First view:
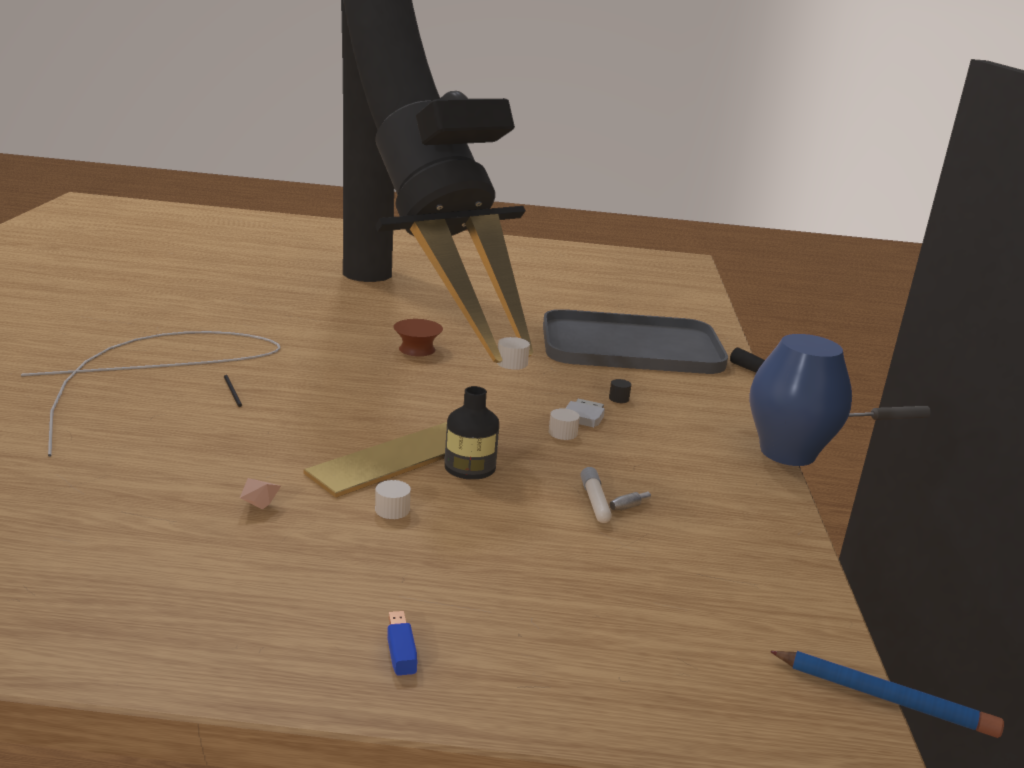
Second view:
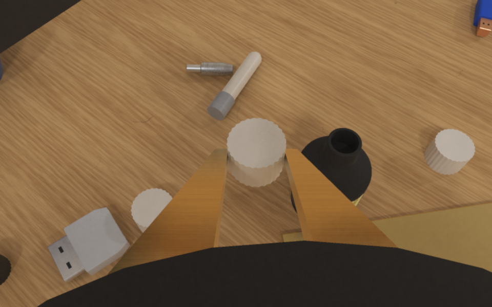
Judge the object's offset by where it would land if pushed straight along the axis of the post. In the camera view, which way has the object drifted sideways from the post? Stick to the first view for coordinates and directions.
To the right

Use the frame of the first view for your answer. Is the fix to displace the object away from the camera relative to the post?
No

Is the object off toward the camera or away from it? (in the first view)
away
